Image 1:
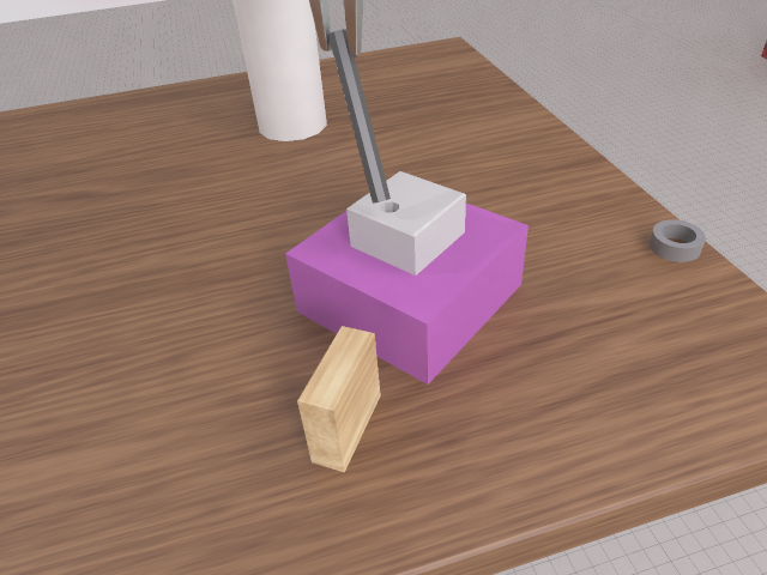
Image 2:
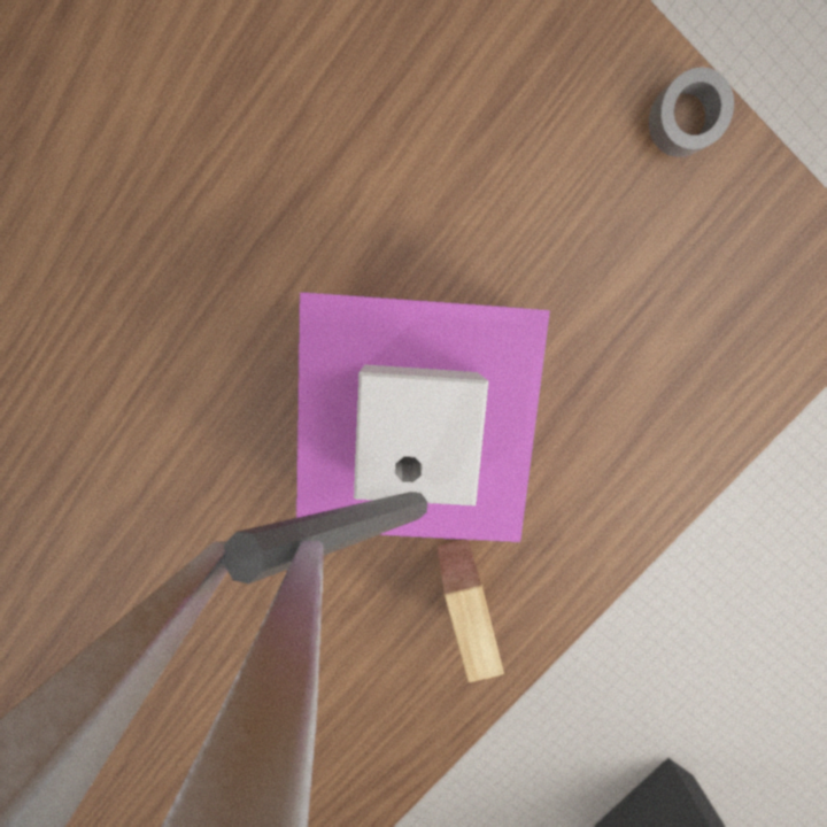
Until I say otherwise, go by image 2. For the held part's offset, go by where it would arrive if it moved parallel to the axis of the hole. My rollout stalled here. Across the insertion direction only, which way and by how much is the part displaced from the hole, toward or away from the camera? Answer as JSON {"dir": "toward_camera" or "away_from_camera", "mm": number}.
{"dir": "away_from_camera", "mm": 10.4}

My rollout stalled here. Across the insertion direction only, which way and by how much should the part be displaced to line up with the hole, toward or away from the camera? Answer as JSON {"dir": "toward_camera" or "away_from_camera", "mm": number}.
{"dir": "toward_camera", "mm": 10.4}

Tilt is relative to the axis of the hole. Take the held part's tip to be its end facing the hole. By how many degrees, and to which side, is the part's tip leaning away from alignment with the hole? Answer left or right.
24 degrees, right

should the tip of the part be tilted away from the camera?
no

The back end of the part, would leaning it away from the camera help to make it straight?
Yes

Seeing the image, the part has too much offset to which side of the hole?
The right

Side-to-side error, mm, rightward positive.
1.8 mm

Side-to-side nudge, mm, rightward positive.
-1.8 mm
